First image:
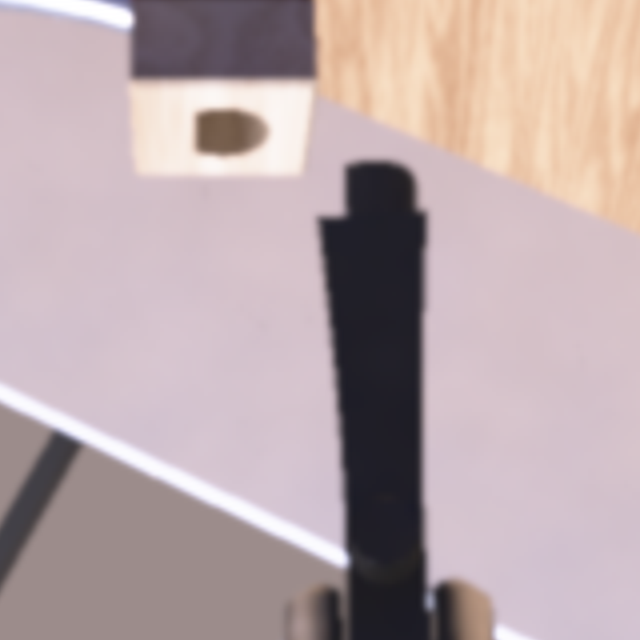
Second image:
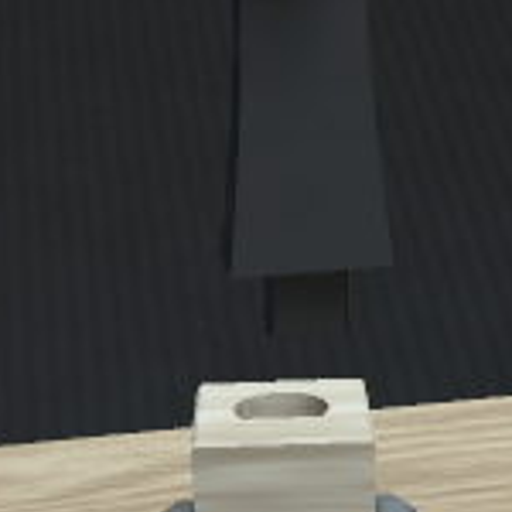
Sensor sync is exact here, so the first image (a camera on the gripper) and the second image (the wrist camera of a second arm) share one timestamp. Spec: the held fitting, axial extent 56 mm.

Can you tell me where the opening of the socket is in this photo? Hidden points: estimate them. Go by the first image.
[222, 133]

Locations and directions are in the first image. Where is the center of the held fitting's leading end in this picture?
[370, 180]

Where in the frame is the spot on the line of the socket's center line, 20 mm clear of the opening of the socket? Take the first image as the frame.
[227, 374]

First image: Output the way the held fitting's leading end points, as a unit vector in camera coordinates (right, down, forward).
[-0.03, -0.98, 0.21]

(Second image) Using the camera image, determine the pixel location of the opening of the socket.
[281, 408]

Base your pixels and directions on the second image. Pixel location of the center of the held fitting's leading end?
[306, 329]

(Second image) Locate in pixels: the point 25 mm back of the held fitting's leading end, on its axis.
[298, 26]

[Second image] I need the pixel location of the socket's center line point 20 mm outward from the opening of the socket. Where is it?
[272, 154]

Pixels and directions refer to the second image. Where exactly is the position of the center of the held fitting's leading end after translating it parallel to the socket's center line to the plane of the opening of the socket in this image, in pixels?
[307, 360]

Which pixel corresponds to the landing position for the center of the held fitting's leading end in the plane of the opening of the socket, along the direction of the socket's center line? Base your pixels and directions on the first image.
[369, 148]

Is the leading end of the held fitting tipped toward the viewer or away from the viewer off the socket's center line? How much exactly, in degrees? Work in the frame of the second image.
0°

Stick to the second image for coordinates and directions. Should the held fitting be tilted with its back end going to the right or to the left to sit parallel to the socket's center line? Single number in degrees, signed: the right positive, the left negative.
0

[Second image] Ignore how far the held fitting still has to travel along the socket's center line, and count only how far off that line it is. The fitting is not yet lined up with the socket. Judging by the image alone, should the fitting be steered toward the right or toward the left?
Toward the left

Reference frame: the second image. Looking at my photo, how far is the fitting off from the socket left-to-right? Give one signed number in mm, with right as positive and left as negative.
+2 mm

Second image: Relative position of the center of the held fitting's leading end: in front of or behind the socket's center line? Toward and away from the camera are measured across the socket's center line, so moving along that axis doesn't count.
behind

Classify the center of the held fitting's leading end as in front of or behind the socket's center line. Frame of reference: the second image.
behind

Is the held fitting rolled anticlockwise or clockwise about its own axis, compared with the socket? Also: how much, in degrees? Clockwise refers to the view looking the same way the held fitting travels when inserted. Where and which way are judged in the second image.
anticlockwise, 7°
